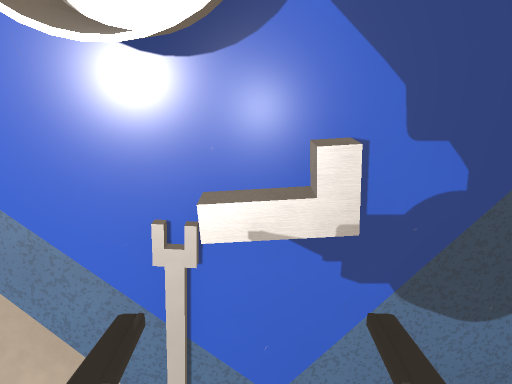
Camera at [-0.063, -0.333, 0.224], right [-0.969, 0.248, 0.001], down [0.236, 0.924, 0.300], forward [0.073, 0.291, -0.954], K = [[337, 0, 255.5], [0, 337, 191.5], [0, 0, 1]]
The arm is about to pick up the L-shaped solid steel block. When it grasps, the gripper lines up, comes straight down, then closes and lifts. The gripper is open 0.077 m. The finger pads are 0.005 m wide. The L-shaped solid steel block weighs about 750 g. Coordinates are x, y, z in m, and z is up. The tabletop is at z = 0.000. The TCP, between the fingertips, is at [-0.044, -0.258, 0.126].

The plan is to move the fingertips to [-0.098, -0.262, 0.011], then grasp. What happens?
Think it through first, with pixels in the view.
Open fingertips: [274, 181] and [391, 181]
Their height above the table: 0.011 m
Way in: clear.
The fingers overlap it by 0.016 m from their tips.
Width at the pads: 0.026 m
Once gripped, the pads press on it head-on.
Weight: about 750 g
Center of mass: [290, 202], 0.030 m horizontally from the middle of where it's gripped
The pads can hold that.
Answer: It's held firmly, and lifts cleanly.

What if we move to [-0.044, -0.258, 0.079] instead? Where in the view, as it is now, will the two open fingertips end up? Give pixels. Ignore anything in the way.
[175, 255] and [336, 255]

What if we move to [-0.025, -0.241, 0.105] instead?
[132, 327] and [312, 327]
